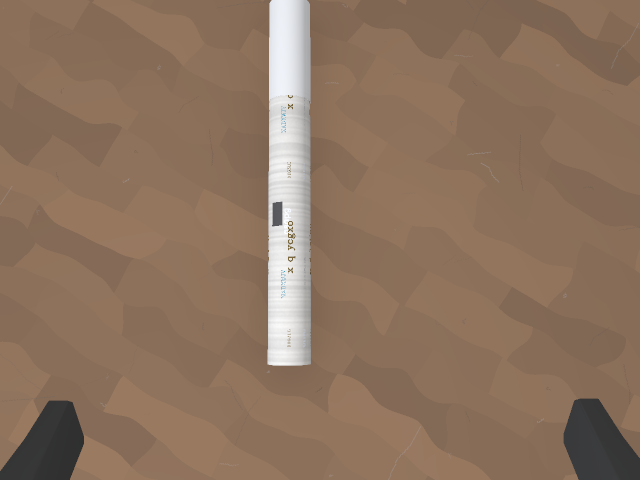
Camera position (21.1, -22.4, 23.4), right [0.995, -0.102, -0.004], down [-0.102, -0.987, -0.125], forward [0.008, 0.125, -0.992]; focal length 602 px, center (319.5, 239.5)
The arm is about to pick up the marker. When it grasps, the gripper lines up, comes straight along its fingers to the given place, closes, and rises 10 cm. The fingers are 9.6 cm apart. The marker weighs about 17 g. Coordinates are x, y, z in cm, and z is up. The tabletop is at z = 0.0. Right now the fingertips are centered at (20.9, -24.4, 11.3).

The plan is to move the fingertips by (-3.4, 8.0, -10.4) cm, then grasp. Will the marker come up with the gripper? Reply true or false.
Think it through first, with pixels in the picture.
Open fingertips: (87, 169) and (337, 168)
Their height above the table: 0.9 cm
Way in: clear.
The fingers overlap it by 1.5 cm from their tips.
Width at the pads: 1.5 cm
Once gripped, the pads press on it head-on.
Weight: about 17 g
Center of mass: (289, 177)
The pads can hold that.
Answer: true

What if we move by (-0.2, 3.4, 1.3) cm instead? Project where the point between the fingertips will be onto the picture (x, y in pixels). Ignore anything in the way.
(293, 239)

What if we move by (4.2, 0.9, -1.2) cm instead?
(509, 347)

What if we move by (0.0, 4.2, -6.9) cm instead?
(309, 245)

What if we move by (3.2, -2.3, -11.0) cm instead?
(414, 424)

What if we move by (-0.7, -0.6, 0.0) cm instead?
(292, 453)

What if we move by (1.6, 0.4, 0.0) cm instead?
(402, 388)
